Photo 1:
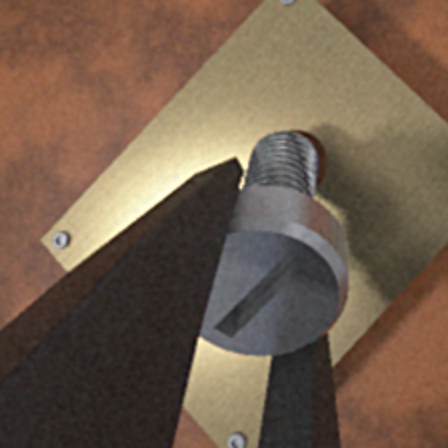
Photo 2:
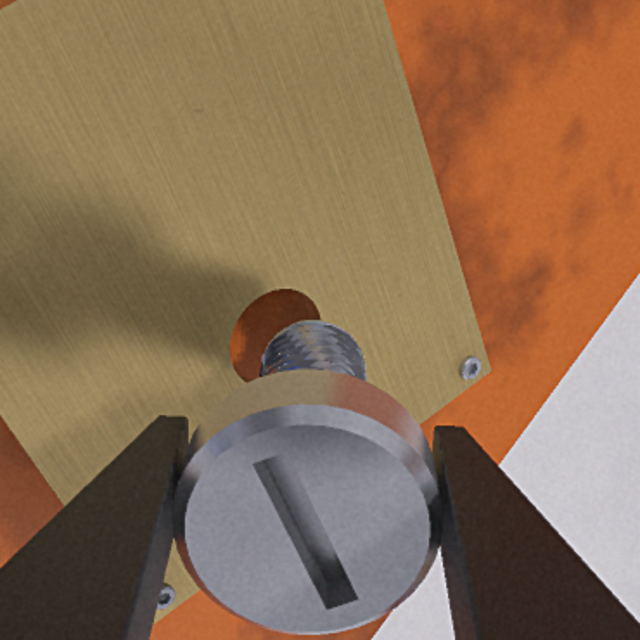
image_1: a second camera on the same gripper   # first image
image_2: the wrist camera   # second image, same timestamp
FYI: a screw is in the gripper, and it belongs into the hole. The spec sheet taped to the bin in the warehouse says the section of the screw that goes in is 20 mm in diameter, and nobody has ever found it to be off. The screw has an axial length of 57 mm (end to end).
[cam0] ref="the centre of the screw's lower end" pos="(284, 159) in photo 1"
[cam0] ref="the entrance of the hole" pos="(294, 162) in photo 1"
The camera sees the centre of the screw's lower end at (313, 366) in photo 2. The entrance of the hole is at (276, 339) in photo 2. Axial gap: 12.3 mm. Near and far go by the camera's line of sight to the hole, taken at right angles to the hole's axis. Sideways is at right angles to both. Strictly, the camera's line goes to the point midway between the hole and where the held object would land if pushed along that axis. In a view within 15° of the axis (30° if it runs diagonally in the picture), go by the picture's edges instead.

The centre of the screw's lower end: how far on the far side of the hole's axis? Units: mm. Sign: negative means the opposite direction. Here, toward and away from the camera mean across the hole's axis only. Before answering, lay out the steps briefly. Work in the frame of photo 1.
Photo 1: tip at (284, 159), hole at (294, 162)
Photo 2: tip at (313, 366), hole at (276, 339)
Let g be the gap along the axis, d the offset away from photo 1's camera, and s the offset downward in photo 1
s ≈ -1.1 mm
In photo 1 it looks 3.0 mm out along the axis: 0.29 g + 0.96 d + 0.01 s = 3.0
In photo 2 it looks 8.5 mm out along the axis: 0.62 g - 0.24 d - 0.75 s = 8.5
Solving: g = 12.2 mm, d = -0.5 mm
=> -0.5
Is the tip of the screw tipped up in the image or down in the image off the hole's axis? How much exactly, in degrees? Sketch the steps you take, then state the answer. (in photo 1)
Tip at (284, 159)
50 mm back along its center line: (263, 273)
If it were straight, that would be at (212, 157)
The difference has a component of 118.1 px down in the image
At about 4.64 px/mm, that's 118.1 / 4.64 = 25.5 mm
Its rear end leans asin(25.5 / 50) = 31° that way, so its tip points up in the image
=> 31° up
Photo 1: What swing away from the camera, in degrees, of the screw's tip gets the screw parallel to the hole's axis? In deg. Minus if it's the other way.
-13
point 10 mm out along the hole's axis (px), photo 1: (284, 162)
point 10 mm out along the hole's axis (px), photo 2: (303, 358)
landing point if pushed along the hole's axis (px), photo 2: (279, 343)
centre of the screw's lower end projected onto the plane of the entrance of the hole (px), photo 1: (296, 159)
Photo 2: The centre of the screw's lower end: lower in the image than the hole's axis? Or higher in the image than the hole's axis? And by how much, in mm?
0.2 mm lower
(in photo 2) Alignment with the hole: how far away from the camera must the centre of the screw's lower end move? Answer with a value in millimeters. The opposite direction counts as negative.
-1.2
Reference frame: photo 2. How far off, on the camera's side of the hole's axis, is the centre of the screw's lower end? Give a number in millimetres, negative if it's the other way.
-1.2
